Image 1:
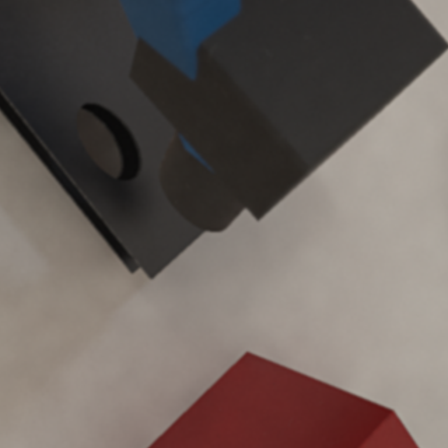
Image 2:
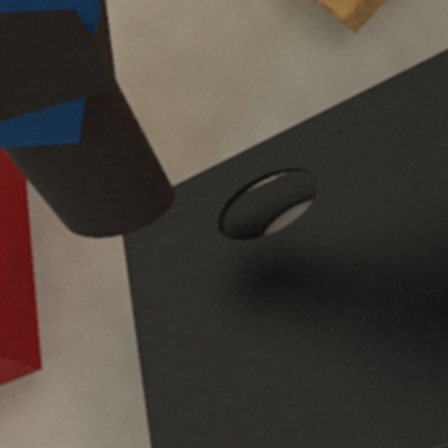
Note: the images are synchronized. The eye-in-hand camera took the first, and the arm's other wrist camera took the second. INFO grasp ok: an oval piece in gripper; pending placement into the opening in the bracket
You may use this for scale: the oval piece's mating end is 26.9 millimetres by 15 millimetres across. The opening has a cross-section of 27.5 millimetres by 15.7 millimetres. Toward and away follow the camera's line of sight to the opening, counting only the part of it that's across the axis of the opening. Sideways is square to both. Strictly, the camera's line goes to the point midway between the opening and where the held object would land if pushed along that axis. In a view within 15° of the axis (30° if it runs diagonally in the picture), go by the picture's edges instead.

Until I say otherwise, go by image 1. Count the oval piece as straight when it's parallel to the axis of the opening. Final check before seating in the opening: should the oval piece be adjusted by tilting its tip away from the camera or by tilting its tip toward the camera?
It should be adjusted by tilting its tip 12° toward the camera.
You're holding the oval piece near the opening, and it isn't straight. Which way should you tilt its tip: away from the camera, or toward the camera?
toward
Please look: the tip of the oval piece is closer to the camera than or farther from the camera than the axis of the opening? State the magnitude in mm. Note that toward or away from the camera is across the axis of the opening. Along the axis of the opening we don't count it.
14.4 mm farther
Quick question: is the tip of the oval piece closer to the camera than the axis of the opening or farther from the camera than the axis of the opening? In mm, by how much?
14.4 mm farther
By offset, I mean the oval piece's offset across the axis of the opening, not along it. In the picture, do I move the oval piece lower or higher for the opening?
Move it higher in the picture.
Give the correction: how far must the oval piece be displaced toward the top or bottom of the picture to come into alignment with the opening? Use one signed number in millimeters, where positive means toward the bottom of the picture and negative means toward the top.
-16.8 mm
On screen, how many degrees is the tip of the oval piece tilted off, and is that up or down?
18°, down
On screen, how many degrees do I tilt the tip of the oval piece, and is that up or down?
18°, up
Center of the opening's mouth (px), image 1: (110, 142)
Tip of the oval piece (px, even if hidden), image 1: (194, 195)
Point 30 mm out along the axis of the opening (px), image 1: (144, 137)
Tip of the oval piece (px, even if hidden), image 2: (119, 208)
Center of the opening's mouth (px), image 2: (266, 204)
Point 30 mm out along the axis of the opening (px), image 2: (195, 160)
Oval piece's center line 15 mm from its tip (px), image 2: (99, 179)
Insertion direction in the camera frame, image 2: [0.67, 0.25, 0.70]
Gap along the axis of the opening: 29.5 mm
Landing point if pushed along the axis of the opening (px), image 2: (191, 245)
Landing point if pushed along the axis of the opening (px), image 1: (156, 194)
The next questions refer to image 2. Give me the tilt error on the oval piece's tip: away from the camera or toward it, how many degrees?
Away from the camera, 16°
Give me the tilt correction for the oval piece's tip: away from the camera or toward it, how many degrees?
Toward the camera, 16°
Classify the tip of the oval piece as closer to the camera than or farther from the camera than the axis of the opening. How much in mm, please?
13.2 mm farther
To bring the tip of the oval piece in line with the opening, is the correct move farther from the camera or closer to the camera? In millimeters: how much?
13.2 mm closer
